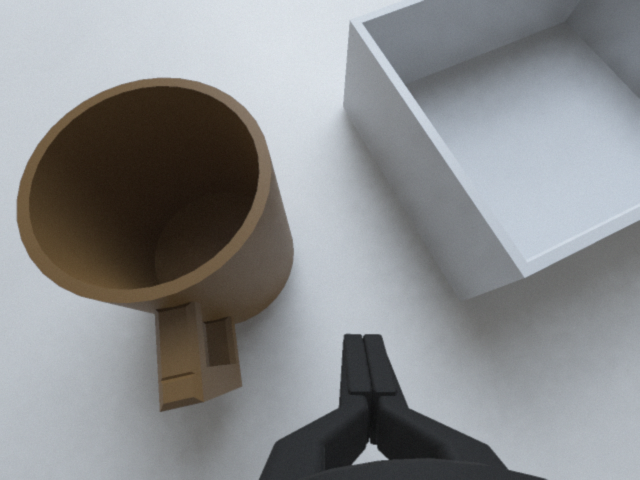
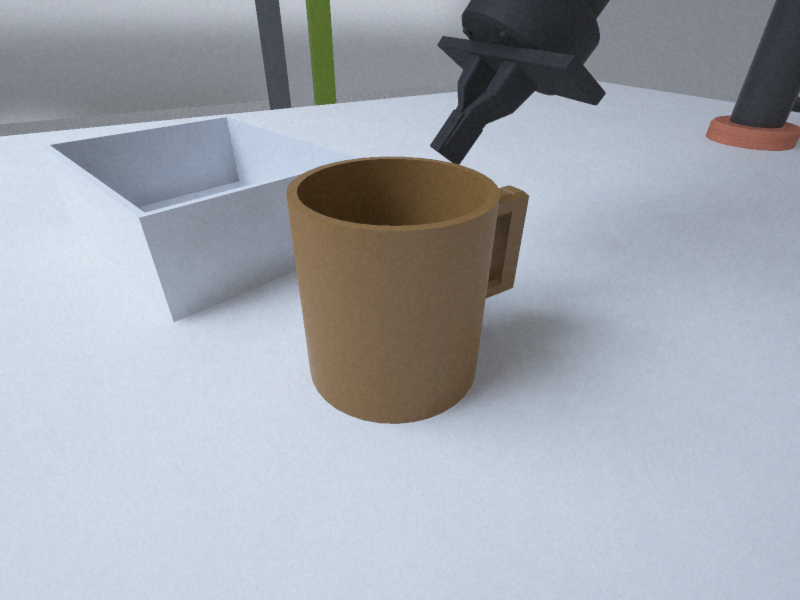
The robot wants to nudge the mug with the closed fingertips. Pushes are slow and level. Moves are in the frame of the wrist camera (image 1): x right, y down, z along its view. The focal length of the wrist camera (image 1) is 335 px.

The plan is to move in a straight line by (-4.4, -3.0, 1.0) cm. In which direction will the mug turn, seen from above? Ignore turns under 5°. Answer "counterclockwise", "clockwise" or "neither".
neither

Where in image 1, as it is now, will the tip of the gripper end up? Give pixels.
(214, 248)

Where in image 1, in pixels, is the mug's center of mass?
(201, 244)

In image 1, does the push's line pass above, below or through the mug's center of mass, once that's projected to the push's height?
Through it
